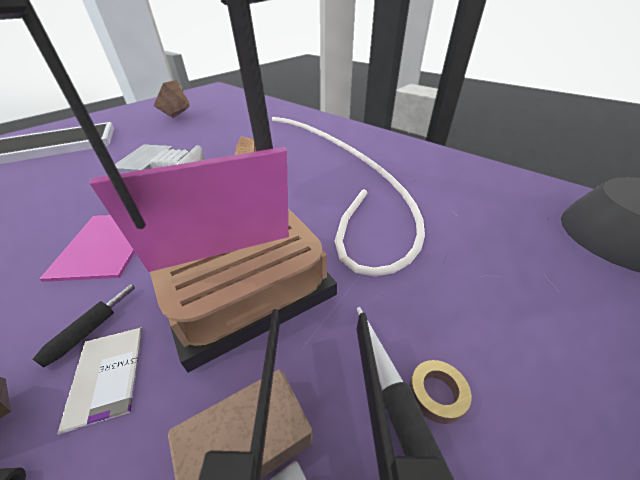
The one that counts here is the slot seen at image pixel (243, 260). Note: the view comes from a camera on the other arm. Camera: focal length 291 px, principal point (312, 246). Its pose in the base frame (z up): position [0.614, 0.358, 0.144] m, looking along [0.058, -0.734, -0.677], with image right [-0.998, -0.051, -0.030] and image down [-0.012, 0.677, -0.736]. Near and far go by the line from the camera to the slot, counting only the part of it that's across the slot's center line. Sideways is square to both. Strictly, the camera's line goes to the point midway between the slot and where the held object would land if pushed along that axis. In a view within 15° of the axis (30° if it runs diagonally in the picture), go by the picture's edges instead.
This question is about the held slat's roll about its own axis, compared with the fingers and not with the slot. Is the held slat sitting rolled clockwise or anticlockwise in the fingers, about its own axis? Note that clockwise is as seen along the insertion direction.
Clockwise
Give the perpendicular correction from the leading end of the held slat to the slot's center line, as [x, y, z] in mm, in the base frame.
[-8.4, -2.2, 0.0]
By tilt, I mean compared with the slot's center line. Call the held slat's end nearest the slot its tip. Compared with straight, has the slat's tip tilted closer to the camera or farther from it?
Farther from the camera.
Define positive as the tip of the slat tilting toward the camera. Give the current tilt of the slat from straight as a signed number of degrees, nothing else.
-9
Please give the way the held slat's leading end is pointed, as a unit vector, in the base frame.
[0.08, -0.12, -0.99]
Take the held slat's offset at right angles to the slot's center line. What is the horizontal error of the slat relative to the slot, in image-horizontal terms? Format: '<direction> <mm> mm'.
left 8.5 mm
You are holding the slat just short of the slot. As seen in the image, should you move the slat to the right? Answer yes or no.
Yes
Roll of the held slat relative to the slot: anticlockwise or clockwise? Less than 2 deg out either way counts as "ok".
Clockwise
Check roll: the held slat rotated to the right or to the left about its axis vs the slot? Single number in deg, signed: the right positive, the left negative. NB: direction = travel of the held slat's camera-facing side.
-10
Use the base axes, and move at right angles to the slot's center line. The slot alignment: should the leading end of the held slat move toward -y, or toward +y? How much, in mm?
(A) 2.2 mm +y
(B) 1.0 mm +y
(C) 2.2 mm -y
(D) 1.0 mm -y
C
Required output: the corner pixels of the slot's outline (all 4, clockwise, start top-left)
(174, 286), (298, 235), (301, 238), (176, 290)
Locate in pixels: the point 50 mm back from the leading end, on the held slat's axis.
(197, 168)
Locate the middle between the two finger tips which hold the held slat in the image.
(210, 196)
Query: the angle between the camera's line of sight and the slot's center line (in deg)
47 deg
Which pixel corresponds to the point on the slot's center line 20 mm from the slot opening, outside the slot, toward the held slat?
(235, 231)
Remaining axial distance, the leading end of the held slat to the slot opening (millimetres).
8.6 mm
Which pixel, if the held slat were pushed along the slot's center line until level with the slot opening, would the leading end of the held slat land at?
(226, 263)
